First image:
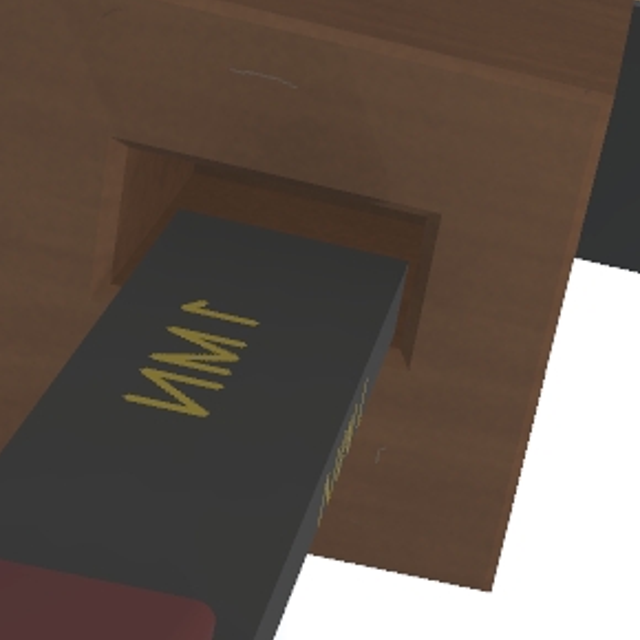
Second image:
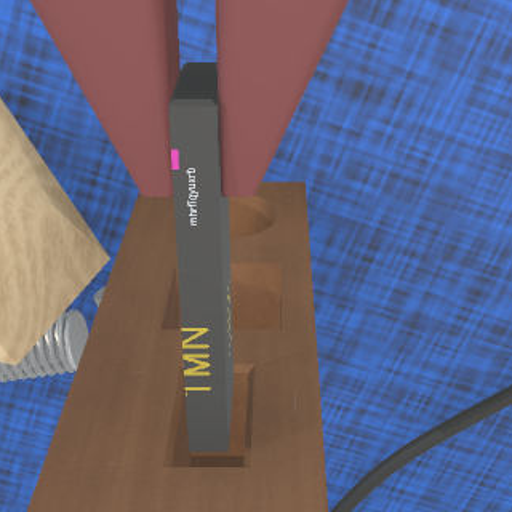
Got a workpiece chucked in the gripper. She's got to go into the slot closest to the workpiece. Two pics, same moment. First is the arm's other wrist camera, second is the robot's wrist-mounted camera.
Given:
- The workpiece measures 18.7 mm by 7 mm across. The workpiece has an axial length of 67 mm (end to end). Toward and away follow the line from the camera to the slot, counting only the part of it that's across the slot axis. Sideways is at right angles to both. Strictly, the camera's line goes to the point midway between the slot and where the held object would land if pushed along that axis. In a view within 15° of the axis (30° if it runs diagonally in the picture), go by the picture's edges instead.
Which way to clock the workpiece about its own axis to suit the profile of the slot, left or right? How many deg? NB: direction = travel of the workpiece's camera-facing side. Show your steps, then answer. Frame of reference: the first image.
Across its tip, its midline runs from (186,244) to (394,291)
Matched to the slot, that would run from (186,244) to (394,291)
So it's rolled about 0°
So: 0°

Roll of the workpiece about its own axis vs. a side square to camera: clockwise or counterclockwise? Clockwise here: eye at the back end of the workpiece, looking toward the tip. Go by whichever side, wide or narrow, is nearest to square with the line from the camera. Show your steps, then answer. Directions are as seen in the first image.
Across its tip, its midline runs from (186,244) to (394,291)
Square to the camera, that would run from (194,219) to (385,314)
So it's rolled about 16° counterclockwise
So: counterclockwise

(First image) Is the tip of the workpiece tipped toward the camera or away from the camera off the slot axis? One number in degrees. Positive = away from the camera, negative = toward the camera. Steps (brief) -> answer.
If it were straight, the workpiece would be seen about 31° from end-on
It's seen about 31° from end-on
Its back end leans 31 - 31 = 0°
So: 0
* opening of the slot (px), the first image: (263,257)
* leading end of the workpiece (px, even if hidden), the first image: (291,267)
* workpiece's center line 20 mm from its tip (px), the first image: (219,397)
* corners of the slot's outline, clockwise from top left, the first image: (122,153), (424,223), (397,356), (104,290)
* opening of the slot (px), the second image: (212,411)
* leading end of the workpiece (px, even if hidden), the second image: (212,416)
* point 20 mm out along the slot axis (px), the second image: (208,326)
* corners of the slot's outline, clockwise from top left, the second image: (185,368), (248,368), (243,461), (170,461)
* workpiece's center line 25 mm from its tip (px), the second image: (208,306)
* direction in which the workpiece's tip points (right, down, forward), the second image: [0.00, 0.92, 0.39]
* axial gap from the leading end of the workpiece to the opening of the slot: 1.1 mm
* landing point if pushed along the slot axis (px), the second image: (213,421)
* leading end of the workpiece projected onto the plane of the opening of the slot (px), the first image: (294,261)

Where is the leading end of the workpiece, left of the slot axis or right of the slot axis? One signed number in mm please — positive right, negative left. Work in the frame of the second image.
0.0

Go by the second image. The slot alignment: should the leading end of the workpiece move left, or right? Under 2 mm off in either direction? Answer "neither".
neither
